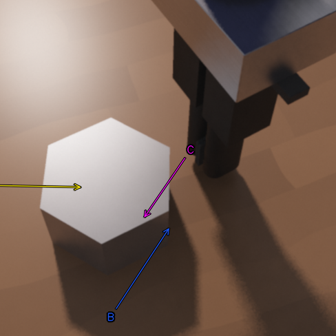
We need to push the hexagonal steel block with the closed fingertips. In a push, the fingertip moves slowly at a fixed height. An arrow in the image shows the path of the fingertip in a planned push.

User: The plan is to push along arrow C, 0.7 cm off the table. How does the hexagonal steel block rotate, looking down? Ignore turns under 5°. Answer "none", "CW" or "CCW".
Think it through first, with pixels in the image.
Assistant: The push goes from (184, 158) to (144, 216).
In the image, it goes mostly down.
The center of mass is at (109, 196). Projected to the push's height, it's at (111, 208).
The push's line passes right of the center of mass.
Pushing down, right of the center of mass, turns it clockwise.
Answer: CW
